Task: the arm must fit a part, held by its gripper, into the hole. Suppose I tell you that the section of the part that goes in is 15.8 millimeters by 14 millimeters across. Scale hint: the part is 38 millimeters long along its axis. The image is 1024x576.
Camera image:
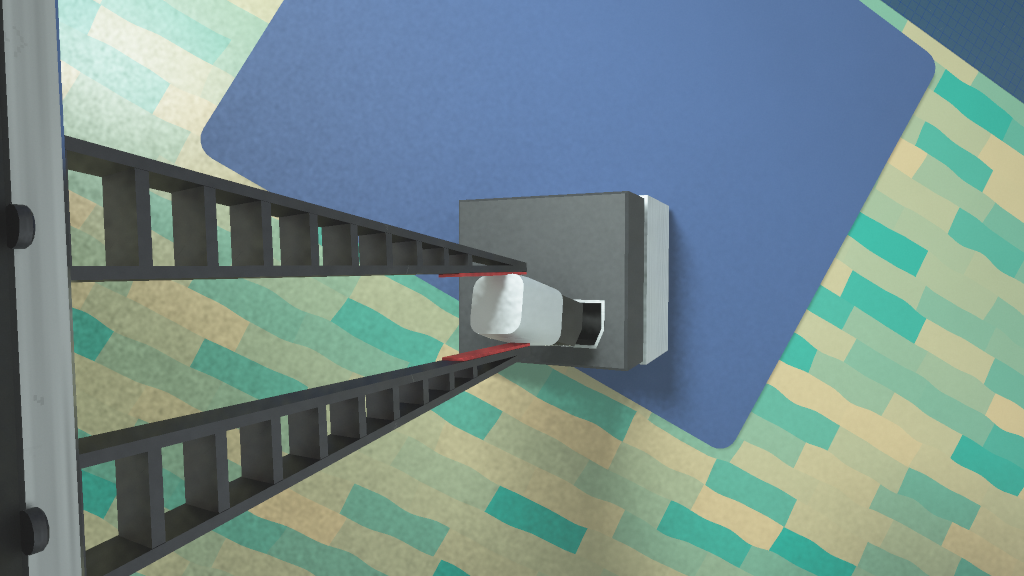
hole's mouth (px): (578, 323)
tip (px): (561, 325)
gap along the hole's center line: 11.7 mm
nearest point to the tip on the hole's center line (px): (567, 326)
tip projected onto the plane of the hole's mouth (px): (573, 322)

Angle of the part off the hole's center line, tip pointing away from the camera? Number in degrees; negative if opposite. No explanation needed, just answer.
-4.7

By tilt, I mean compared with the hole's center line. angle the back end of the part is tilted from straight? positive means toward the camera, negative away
-4.7°

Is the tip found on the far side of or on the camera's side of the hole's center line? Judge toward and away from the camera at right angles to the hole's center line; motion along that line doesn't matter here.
far side

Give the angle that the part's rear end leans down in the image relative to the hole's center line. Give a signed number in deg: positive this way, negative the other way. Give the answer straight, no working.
-15.6

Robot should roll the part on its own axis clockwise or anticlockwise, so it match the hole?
clockwise

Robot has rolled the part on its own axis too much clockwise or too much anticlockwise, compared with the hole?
anticlockwise
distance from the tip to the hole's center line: 2.1 mm
